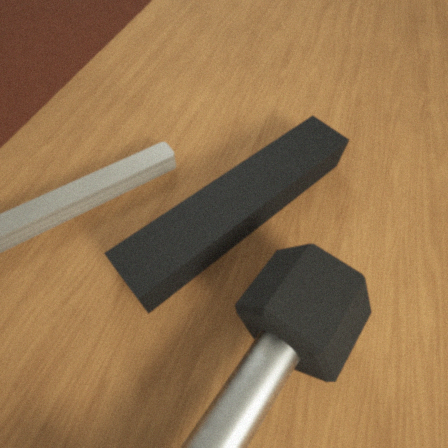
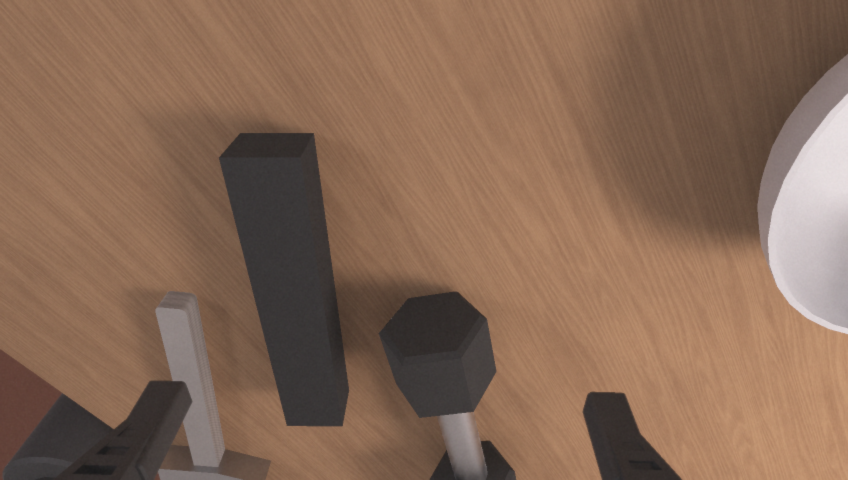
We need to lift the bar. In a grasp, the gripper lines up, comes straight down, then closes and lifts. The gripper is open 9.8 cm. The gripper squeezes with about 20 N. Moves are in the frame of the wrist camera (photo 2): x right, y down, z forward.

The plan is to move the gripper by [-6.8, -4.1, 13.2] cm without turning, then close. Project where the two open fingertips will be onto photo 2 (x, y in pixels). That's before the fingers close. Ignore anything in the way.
[178, 233] and [369, 237]

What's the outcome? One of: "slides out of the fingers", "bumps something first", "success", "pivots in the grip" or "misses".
success

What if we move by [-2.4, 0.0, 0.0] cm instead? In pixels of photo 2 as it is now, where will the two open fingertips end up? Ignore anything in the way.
[92, 391] and [485, 401]

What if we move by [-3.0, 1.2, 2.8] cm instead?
[136, 403] and [456, 412]

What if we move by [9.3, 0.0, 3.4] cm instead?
[534, 359] and [847, 367]

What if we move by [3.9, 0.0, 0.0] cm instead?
[347, 391] and [742, 401]

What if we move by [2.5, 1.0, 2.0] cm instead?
[309, 406] and [650, 415]

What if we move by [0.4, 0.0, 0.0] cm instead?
[204, 390] and [599, 400]
